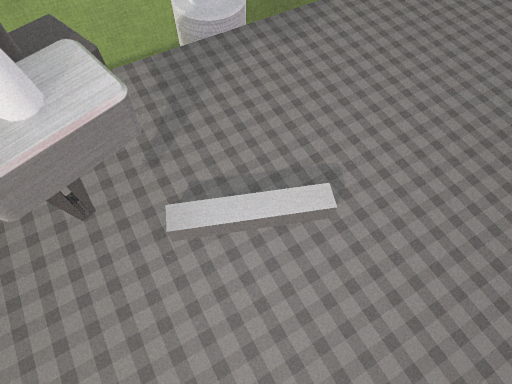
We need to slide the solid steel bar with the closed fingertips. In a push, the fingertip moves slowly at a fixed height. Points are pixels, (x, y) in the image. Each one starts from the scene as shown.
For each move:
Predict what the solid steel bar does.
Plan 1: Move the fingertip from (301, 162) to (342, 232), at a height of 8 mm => It slides, and turns clockwise by about 25° (seen from above).
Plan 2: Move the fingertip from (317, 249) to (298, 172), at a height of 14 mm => It slides, and turns counterclockwise by about 30° (seen from above).
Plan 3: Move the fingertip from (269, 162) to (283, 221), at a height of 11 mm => It slides, and turns clockwise by about 25° (seen from above).
